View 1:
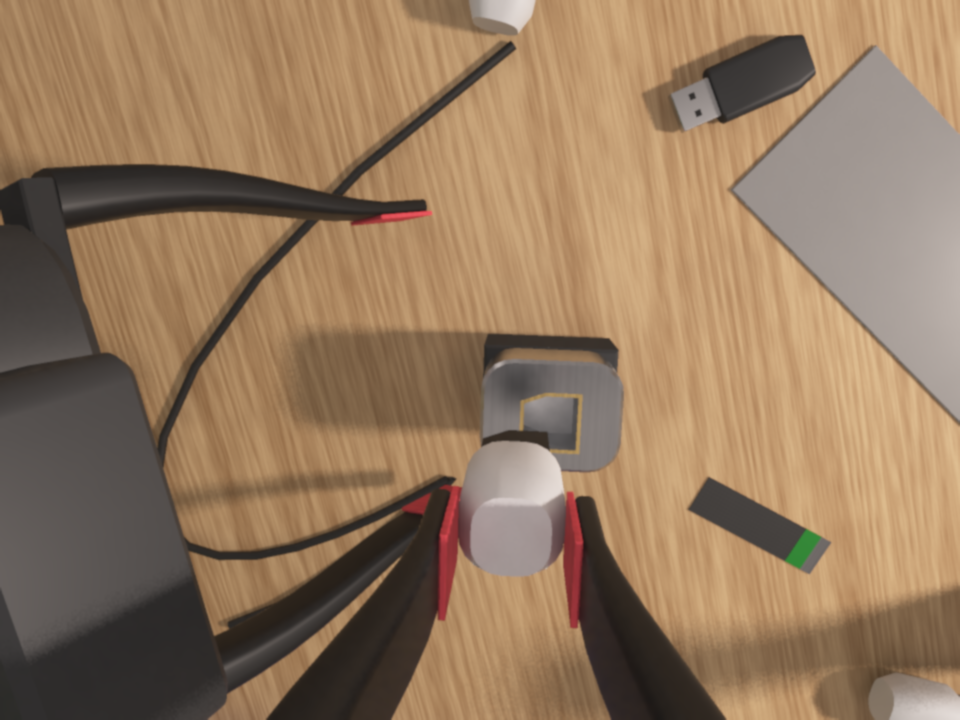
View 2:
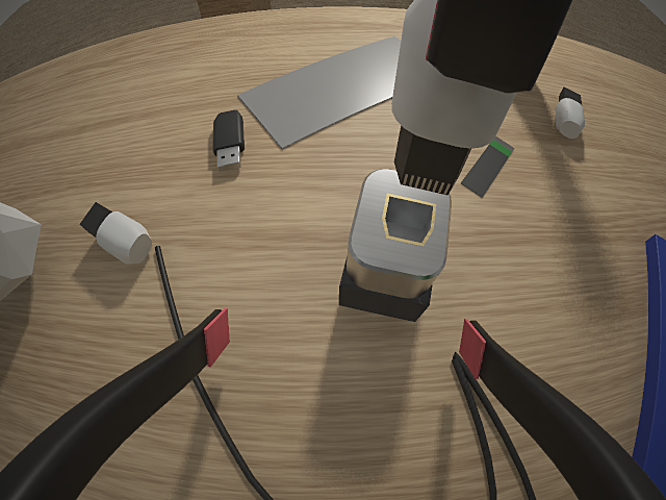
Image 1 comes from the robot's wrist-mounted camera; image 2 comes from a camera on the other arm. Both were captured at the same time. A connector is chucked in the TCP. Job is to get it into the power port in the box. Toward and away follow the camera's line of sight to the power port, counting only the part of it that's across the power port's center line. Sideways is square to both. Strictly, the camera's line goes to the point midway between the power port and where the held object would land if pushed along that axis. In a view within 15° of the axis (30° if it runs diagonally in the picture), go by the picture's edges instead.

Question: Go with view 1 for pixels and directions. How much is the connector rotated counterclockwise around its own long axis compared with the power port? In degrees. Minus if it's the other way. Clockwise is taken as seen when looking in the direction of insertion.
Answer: 0
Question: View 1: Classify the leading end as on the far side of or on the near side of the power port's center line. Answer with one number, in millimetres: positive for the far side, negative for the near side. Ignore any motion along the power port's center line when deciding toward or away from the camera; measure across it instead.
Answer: -2.5
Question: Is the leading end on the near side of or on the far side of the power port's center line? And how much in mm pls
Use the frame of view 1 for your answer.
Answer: Near side, 2.5 mm
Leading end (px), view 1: (514, 461)
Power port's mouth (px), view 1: (550, 423)
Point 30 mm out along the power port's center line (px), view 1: (555, 458)
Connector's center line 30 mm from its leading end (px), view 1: (511, 515)
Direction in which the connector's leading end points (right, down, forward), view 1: [0.05, -0.18, 0.98]
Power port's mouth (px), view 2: (408, 219)
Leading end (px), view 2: (427, 165)
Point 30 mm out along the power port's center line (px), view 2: (429, 158)
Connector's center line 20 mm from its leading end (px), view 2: (449, 93)
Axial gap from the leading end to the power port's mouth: 38.1 mm
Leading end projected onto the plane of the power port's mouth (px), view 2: (399, 244)
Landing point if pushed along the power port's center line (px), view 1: (515, 415)
